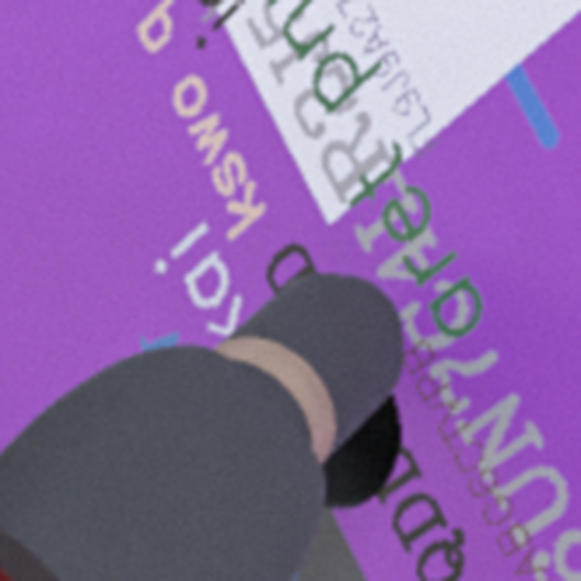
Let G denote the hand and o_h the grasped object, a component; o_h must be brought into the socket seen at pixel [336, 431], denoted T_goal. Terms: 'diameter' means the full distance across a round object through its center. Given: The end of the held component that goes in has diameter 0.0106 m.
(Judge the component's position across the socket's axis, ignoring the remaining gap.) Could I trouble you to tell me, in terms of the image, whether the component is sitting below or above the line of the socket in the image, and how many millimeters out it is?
Above, 7.6 mm
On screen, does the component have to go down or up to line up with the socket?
Down
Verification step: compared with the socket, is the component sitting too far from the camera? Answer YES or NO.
NO
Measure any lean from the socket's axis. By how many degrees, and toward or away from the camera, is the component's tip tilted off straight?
5 degrees, away from the camera.
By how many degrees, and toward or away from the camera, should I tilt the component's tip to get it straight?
5 degrees, toward the camera.
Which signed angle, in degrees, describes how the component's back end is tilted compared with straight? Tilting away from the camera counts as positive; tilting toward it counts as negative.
-5°
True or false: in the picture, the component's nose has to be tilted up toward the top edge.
False
